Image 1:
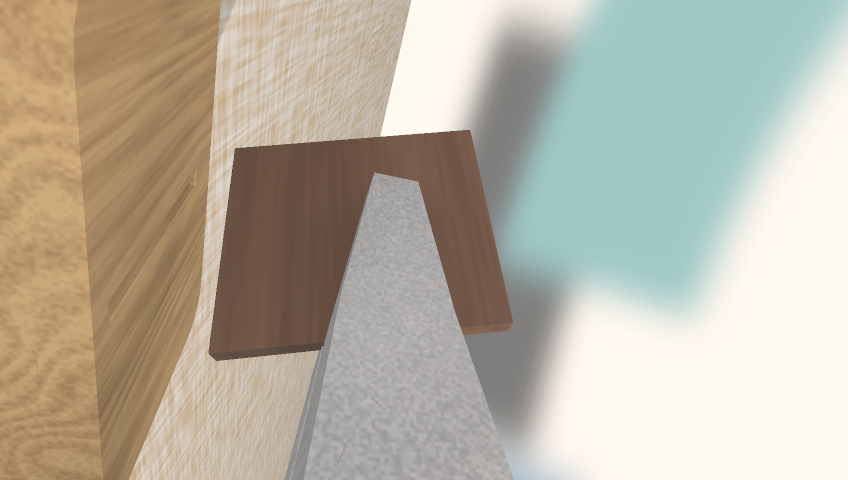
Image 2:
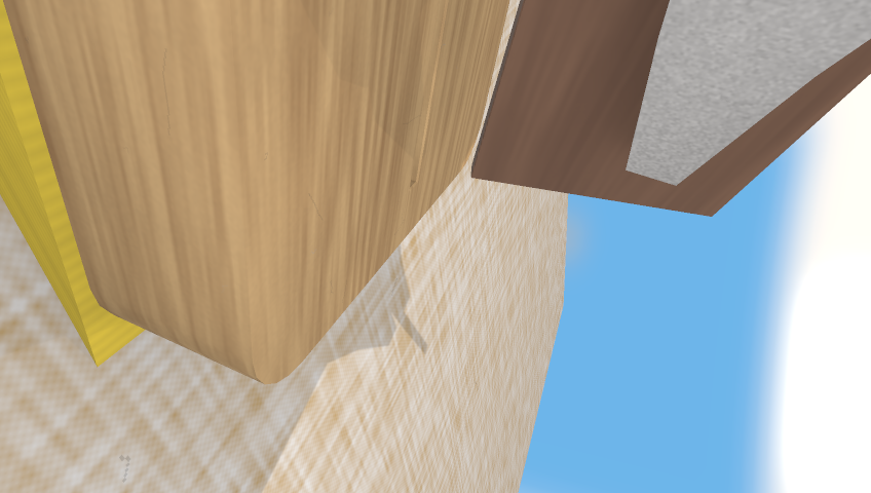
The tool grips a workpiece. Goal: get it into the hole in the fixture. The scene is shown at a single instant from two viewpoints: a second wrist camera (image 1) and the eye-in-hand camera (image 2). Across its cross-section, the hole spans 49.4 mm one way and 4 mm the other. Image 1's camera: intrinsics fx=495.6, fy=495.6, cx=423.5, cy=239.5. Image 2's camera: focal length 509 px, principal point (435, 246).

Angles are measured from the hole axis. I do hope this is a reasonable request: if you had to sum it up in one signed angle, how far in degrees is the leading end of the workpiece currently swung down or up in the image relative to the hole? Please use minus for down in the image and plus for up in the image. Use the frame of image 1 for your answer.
-14.8°

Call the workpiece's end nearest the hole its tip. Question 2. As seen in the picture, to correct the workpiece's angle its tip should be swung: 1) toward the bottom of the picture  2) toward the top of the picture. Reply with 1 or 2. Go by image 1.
2

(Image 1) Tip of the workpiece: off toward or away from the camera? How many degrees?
Away, 11.2°

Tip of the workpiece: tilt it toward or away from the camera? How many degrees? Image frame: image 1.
Toward, 11.2°

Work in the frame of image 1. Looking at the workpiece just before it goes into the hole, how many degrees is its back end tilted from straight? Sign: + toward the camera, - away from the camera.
+11.2°

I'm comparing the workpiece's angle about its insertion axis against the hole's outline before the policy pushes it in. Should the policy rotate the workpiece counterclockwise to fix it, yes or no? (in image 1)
No.

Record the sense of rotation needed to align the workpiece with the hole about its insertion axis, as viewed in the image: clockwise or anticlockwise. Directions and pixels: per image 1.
clockwise
